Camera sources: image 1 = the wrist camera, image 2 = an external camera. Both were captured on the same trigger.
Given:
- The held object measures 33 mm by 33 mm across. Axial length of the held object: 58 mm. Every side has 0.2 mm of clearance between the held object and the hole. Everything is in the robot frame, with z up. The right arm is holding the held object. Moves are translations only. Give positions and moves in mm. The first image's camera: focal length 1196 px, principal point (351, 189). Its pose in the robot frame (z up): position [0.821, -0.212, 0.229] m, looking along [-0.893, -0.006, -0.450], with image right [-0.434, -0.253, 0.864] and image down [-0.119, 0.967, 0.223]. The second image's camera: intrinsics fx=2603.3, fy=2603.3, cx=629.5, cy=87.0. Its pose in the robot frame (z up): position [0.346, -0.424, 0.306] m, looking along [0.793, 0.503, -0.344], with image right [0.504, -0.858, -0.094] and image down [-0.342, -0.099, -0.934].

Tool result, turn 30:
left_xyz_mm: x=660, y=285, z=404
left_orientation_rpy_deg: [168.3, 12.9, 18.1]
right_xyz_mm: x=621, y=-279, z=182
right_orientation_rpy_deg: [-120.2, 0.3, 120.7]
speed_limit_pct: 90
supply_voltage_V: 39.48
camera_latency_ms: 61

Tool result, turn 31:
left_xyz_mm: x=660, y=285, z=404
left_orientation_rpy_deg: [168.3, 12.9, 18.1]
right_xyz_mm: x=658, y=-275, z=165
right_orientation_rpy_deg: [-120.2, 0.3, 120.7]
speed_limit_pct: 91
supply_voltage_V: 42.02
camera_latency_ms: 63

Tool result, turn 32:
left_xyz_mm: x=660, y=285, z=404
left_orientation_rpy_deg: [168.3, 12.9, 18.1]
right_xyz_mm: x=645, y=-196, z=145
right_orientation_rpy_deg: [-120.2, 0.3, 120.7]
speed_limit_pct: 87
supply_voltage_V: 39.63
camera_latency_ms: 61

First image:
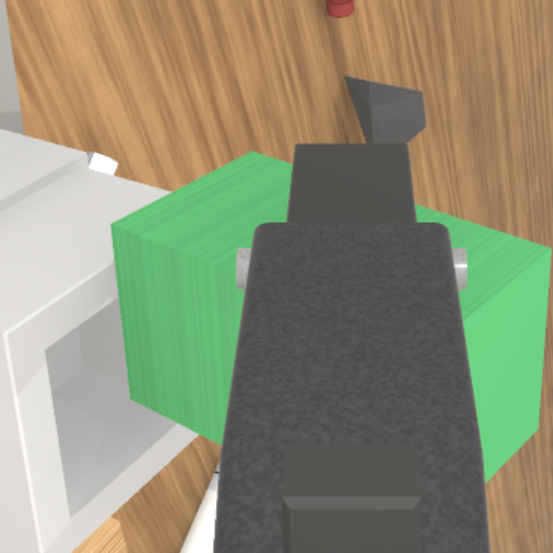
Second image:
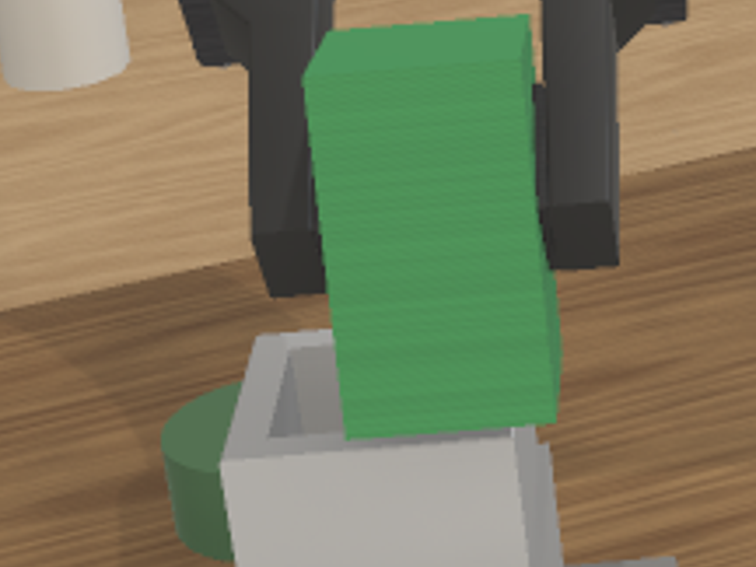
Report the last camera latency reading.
61 ms
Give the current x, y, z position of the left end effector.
x=660, y=285, z=404
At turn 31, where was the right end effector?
x=658, y=-275, z=165
